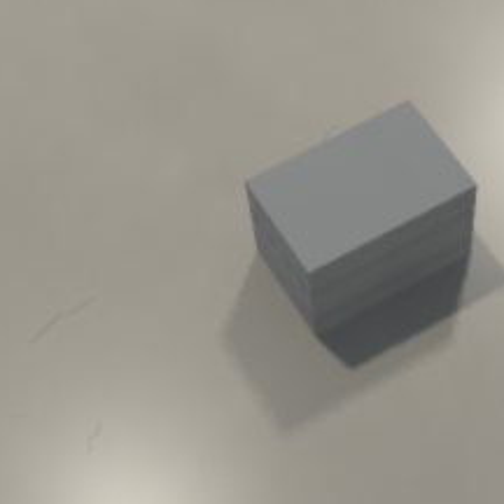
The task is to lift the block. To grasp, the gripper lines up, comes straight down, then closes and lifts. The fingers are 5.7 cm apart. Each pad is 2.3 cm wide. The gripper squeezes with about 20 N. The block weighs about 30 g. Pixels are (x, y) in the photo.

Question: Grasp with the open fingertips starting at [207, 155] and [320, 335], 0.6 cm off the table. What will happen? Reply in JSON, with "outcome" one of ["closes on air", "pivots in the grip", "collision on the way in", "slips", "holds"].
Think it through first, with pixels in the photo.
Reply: Way in: clear.
The fingers overlap it by 2.2 cm from their tips.
Width at the pads: 2.8 cm
Once gripped, the pads press on it about 5° from head-on.
Weight: about 30 g
Center of mass: [362, 218], 1.8 cm horizontally from the middle of where it's gripped
The pads can hold that.
Answer: {"outcome": "holds"}
